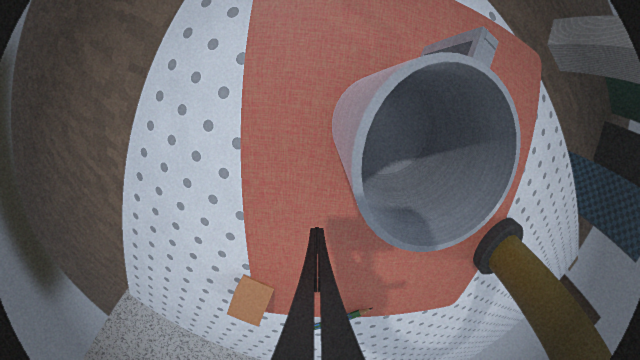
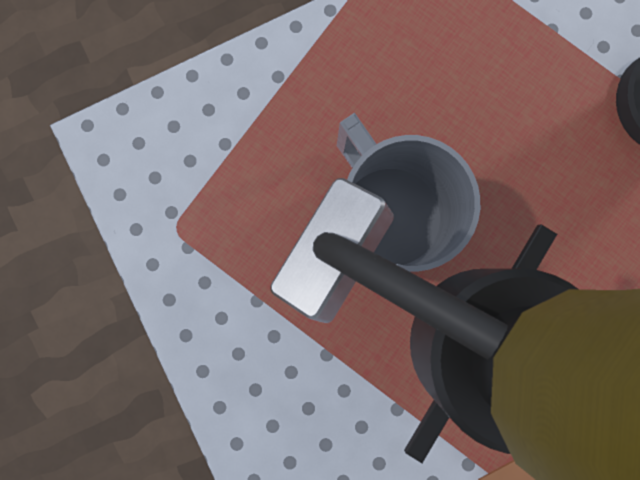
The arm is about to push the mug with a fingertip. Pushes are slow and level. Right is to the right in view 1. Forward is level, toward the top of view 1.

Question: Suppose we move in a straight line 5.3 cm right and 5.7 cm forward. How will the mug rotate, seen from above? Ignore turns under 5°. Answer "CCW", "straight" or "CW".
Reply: straight
